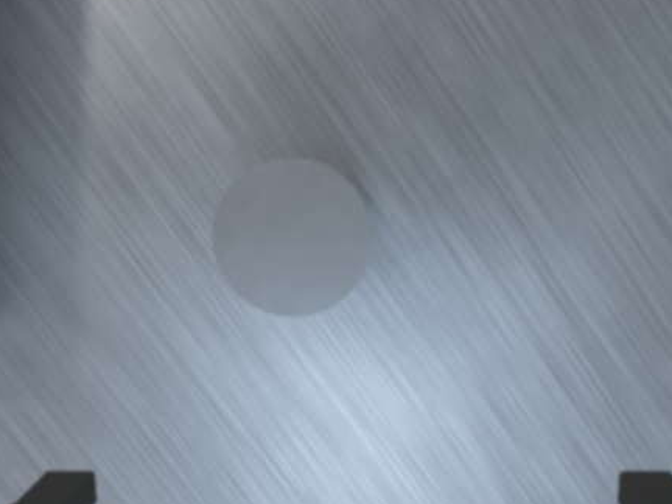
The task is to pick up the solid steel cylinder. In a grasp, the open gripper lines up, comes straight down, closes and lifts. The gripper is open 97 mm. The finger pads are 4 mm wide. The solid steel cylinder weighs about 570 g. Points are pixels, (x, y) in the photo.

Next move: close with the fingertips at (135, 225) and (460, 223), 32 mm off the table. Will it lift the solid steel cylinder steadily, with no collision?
Yes
